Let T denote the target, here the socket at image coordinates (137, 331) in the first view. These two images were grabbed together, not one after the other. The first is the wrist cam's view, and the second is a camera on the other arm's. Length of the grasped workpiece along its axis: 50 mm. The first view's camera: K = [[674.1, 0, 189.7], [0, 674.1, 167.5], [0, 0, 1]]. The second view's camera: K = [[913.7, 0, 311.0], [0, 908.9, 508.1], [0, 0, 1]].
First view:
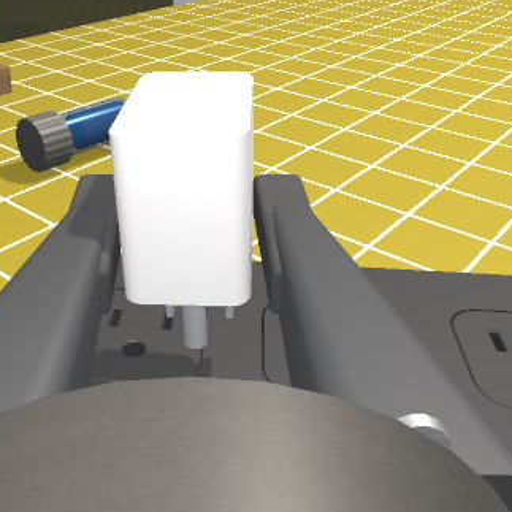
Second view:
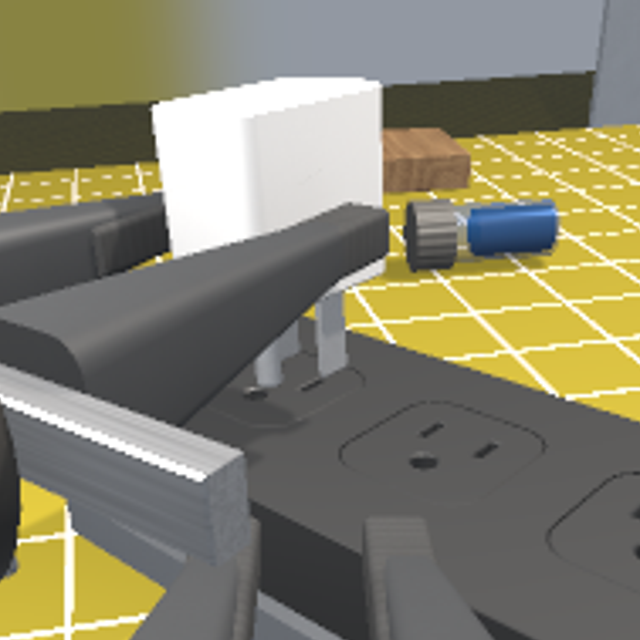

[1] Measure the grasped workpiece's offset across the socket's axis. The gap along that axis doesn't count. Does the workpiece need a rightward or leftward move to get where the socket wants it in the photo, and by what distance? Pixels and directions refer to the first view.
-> Leftward, 13.5 mm
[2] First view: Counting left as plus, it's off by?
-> -13.5 mm
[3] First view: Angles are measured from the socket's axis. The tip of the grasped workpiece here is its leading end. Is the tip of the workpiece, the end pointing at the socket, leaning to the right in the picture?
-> Yes
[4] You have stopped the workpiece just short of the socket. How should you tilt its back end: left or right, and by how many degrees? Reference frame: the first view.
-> Right, 3°
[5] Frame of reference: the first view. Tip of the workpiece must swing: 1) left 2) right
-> 1
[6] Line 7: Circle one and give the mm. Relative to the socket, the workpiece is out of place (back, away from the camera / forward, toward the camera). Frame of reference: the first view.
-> Forward, toward the camera, 12.0 mm
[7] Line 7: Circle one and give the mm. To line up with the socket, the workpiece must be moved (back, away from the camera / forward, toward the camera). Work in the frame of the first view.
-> Back, away from the camera, 12.0 mm
